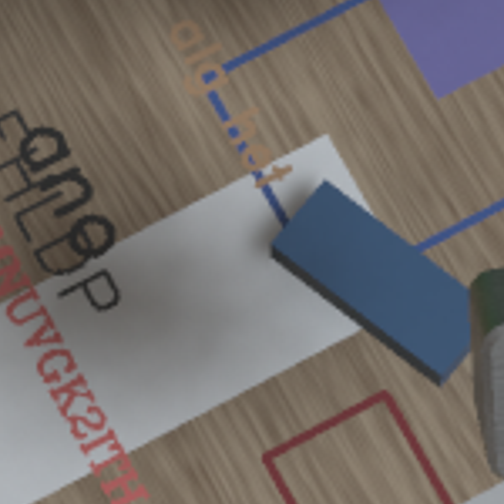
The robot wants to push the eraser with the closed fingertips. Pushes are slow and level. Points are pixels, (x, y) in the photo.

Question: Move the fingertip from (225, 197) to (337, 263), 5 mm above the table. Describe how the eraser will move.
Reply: It slides along with almost no turn.
